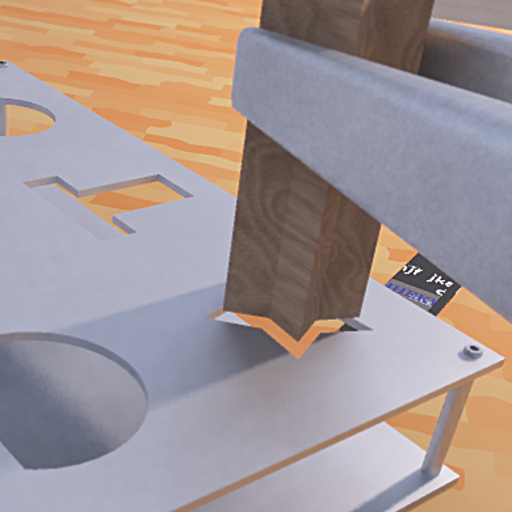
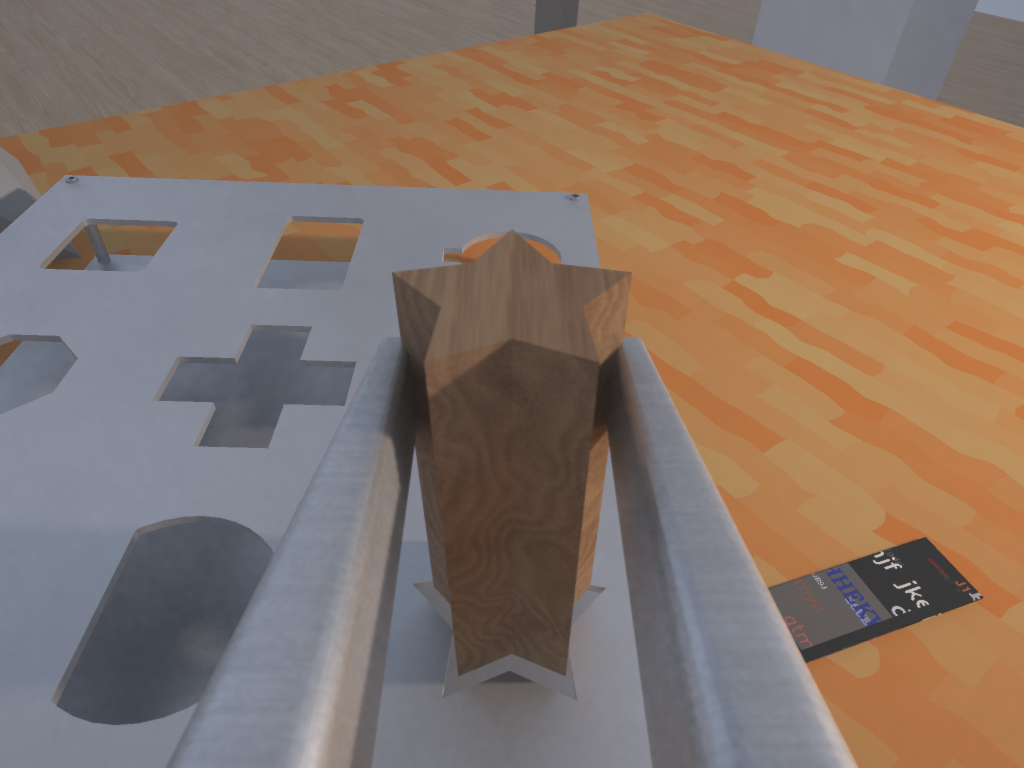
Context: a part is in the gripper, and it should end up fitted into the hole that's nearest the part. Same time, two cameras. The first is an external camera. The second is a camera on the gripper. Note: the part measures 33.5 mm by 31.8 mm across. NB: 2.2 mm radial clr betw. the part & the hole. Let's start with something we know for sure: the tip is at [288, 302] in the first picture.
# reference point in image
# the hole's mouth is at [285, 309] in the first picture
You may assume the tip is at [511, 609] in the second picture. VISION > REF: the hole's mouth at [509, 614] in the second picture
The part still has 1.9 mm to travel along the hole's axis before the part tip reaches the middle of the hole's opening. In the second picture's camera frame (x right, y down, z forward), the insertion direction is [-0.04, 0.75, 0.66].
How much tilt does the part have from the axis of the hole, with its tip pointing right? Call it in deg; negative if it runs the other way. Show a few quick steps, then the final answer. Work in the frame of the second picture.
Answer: Tip at [511, 609]
50 mm back along its center line: [511, 442]
If it were straight, that would be at [523, 442]
The difference has a component of 11.7 px left
At about 6.24 px/mm, that's 11.7 / 6.24 = 1.9 mm
Its back end leans asin(1.9 / 50) = 2° that way, so its tip points right
Final answer: 2

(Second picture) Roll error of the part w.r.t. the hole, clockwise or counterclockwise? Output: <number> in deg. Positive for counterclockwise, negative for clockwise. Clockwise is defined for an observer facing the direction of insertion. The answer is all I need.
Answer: 0
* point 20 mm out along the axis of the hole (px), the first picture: [301, 236]
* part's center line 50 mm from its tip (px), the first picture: [324, 103]
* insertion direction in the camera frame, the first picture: [-0.10, 0.80, 0.59]
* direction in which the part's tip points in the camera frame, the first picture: [-0.07, 0.79, 0.61]
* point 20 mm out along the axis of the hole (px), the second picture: [513, 558]
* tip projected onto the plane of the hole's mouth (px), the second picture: [511, 614]
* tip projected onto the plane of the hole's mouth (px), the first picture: [287, 308]

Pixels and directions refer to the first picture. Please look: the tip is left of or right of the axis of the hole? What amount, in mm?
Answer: right, 0.3 mm

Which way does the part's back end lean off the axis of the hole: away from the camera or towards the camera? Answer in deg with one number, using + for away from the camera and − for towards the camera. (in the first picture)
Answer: -2

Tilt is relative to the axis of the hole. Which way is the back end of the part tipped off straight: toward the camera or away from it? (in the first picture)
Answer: The back end is tipped toward the camera.
